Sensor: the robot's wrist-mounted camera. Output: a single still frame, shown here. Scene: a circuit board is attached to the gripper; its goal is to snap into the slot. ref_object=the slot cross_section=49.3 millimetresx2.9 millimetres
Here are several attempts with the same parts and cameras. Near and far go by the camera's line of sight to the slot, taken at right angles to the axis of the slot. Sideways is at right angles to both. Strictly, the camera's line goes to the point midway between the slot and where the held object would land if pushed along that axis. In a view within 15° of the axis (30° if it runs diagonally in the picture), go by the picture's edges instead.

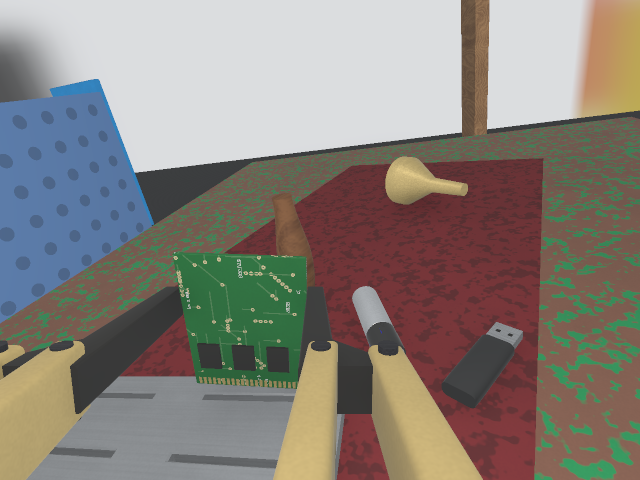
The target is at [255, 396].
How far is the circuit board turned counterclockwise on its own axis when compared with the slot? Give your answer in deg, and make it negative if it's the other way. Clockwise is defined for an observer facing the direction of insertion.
6
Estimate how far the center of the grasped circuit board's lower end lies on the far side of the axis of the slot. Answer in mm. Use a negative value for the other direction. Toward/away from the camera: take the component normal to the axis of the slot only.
2.7
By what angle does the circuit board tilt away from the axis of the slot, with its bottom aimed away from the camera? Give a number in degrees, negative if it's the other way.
4

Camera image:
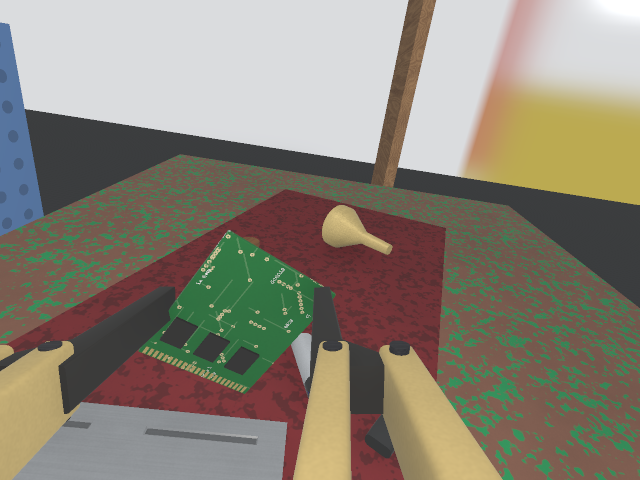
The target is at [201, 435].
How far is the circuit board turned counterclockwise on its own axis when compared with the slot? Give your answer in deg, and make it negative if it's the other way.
9
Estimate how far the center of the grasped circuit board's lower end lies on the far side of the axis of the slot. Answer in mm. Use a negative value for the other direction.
0.9

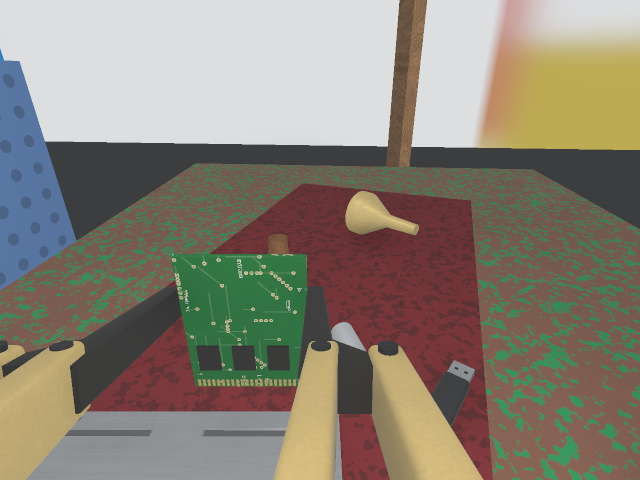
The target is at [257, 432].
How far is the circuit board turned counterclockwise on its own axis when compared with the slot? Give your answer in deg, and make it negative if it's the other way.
0
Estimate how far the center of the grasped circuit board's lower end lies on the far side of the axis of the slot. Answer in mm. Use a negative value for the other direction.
0.1
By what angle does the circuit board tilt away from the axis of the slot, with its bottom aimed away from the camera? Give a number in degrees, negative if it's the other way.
-1

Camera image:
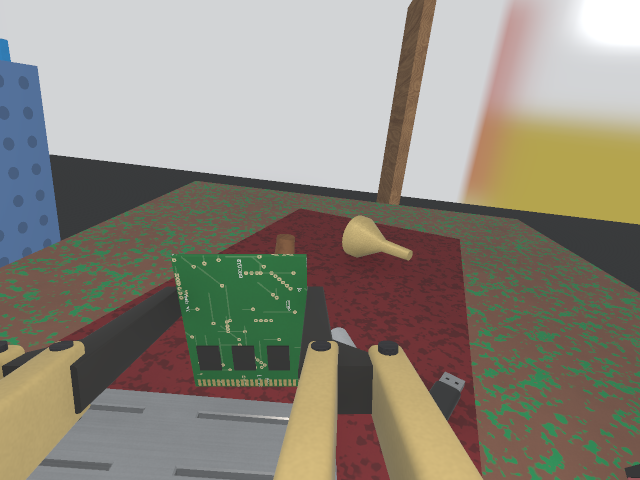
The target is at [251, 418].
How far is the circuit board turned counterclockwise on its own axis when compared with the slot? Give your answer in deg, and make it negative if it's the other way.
0
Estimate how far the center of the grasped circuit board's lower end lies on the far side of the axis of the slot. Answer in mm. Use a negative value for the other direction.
-4.7
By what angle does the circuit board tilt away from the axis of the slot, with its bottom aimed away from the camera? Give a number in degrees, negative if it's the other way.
5

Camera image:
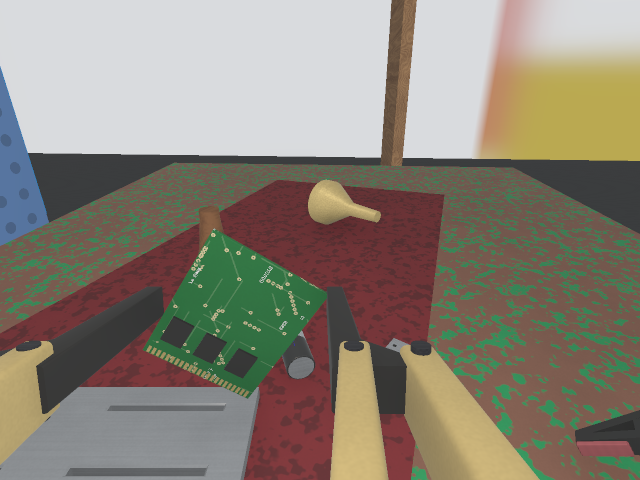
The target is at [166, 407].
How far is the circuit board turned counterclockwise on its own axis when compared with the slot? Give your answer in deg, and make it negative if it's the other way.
0
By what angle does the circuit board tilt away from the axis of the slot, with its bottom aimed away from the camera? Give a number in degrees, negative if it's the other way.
17
